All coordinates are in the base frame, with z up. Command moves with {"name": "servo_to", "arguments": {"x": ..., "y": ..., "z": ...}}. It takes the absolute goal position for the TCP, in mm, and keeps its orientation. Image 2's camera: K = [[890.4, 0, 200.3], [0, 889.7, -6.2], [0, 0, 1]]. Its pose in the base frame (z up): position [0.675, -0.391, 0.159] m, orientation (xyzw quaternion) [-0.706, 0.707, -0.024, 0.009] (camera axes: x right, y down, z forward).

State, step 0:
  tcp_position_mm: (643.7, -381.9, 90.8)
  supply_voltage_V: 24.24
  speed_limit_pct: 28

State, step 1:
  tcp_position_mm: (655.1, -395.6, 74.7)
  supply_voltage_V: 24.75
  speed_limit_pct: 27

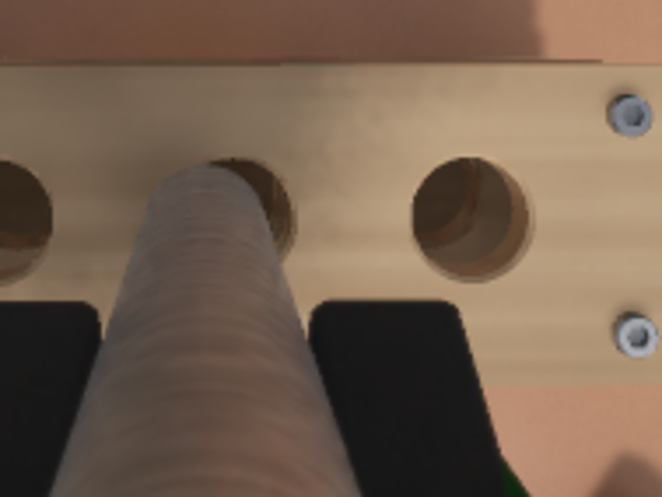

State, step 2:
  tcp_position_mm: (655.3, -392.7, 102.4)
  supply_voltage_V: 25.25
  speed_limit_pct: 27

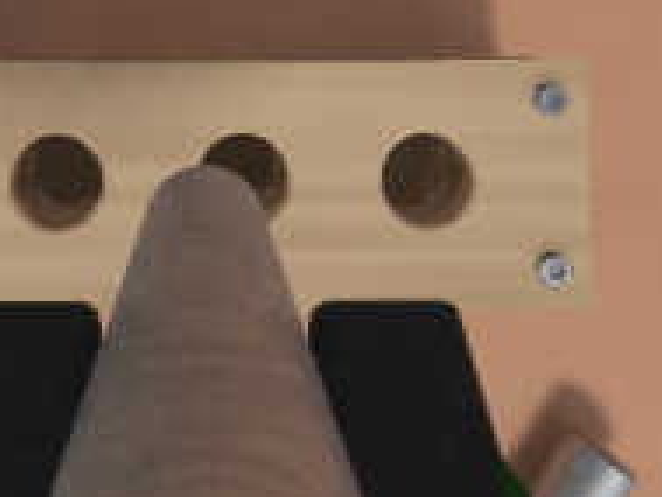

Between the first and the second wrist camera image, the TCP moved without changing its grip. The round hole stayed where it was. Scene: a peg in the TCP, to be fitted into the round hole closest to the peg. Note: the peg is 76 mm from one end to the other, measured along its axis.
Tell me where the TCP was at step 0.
(643.7, -381.9, 90.8)
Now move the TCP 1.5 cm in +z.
{"name": "servo_to", "arguments": {"x": 655.3, "y": -392.7, "z": 117.4}}
